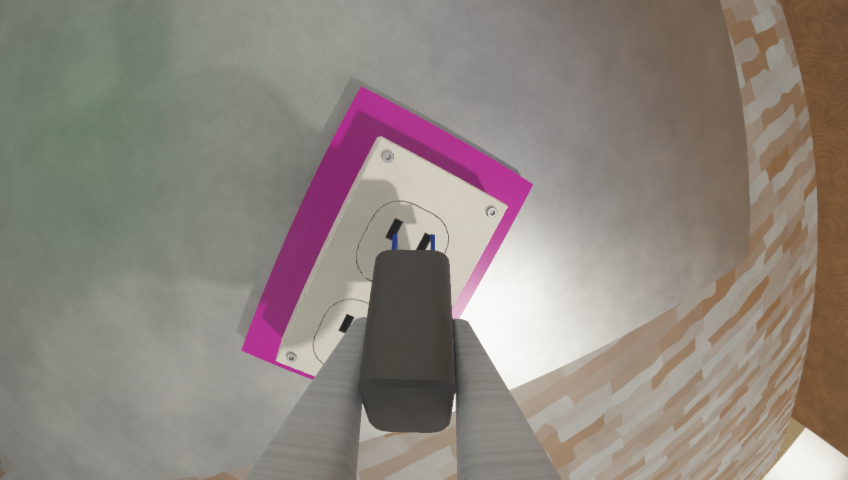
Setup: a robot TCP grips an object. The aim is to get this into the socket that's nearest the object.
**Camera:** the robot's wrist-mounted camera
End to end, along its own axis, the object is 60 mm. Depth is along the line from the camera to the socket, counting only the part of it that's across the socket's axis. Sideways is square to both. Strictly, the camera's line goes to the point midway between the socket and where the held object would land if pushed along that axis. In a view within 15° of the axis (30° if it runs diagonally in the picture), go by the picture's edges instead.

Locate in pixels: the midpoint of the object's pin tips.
(414, 251)
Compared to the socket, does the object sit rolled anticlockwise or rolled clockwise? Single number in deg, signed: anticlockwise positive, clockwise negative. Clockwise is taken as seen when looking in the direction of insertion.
31
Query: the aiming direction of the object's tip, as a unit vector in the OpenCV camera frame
[0.01, -0.66, 0.75]
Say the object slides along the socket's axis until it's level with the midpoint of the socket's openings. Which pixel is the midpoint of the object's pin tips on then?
(410, 244)
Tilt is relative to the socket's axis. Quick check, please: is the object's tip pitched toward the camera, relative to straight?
Yes
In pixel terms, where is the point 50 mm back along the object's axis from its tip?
(409, 378)
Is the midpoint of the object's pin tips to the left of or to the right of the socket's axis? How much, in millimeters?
Right, 3.2 mm
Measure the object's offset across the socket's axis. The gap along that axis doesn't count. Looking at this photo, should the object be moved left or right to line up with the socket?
It should be moved left.
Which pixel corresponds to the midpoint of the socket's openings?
(402, 248)
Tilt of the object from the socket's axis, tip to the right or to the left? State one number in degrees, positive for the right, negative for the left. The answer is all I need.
22
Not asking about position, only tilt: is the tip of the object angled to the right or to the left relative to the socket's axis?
Right
